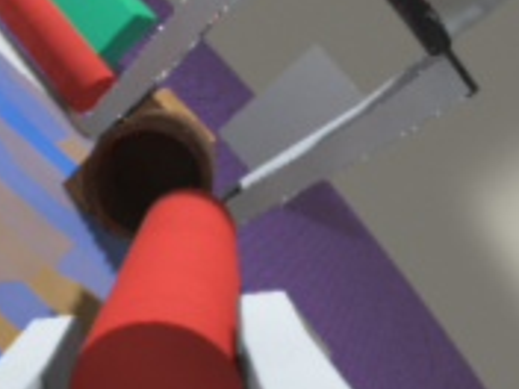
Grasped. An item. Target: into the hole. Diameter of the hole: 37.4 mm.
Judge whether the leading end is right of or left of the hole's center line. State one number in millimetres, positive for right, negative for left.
+14.5

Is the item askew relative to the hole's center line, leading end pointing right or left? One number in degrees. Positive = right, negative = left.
0

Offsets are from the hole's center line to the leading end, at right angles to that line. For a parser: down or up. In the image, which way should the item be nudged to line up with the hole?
up
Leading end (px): (189, 232)
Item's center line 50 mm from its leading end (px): (180, 278)
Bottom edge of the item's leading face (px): (189, 276)

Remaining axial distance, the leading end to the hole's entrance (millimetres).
Hard to tell from nearly end-on: about 0 to 22 mm. A look from the side would help.
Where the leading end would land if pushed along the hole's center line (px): (189, 231)
